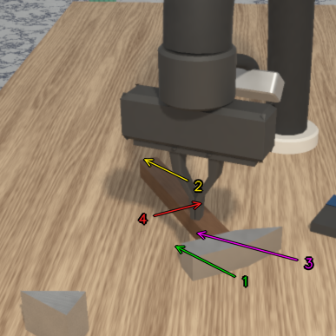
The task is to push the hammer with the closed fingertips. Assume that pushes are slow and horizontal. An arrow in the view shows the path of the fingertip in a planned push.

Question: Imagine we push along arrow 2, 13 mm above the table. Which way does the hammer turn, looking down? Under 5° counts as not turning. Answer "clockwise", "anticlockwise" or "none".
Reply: none
